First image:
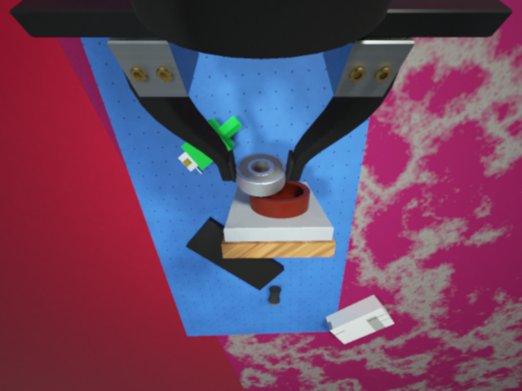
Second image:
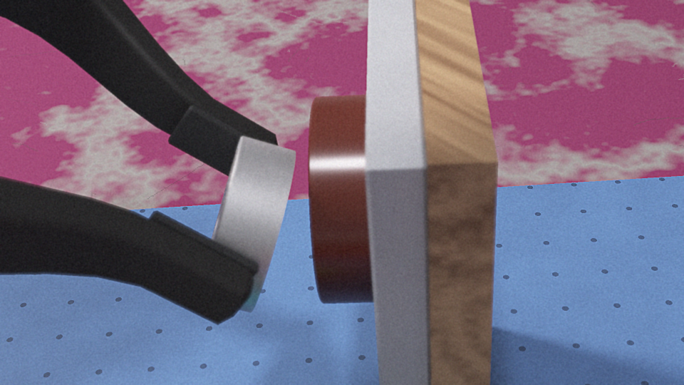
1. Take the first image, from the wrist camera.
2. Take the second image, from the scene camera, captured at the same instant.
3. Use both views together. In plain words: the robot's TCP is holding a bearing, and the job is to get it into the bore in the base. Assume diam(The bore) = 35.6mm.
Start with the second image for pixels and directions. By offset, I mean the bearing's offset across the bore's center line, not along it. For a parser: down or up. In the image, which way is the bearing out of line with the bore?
down

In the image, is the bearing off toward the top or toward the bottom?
Bottom

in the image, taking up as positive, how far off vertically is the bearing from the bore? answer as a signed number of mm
-6.3 mm

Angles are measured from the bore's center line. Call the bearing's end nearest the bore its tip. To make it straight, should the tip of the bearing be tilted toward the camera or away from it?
The tip should be tilted 12.7° toward the camera.

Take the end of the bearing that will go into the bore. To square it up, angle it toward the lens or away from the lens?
Toward the lens

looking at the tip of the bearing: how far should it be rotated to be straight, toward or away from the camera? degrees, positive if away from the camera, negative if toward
-12.7°

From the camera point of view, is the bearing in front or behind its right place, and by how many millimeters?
In front, 12.6 mm

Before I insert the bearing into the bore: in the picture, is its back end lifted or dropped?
Lifted
